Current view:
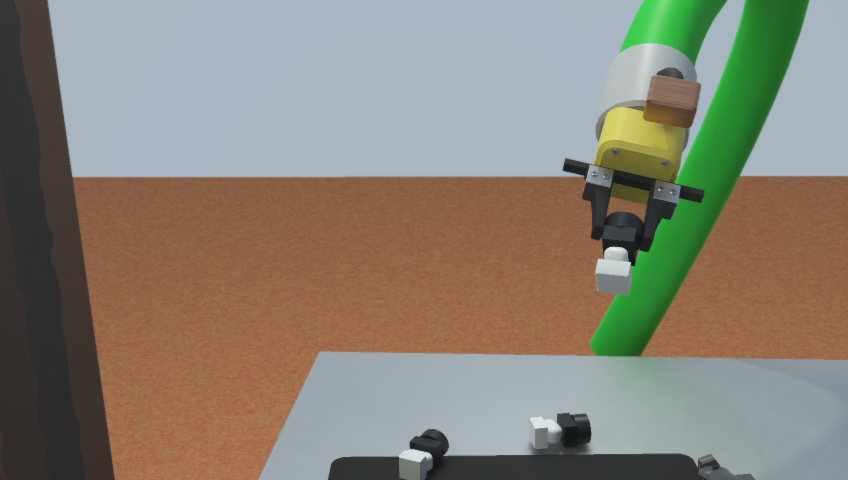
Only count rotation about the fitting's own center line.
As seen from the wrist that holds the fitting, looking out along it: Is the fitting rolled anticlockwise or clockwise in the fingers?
clockwise
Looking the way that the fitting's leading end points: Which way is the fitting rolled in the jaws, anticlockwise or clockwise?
clockwise
